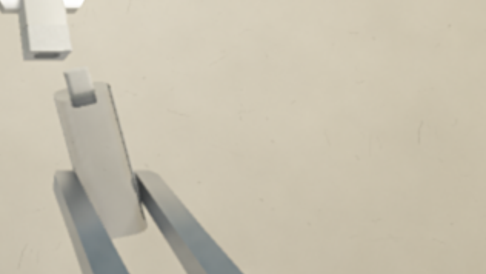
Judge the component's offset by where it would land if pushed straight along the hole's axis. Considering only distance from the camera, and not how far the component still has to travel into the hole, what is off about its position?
It is too far from the camera
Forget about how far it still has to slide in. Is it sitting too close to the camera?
No
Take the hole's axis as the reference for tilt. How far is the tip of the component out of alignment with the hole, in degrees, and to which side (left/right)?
6 degrees, left
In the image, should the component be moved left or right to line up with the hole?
Left
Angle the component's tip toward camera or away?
away
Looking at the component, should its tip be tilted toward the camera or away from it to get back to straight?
away
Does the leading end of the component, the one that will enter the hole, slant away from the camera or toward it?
toward
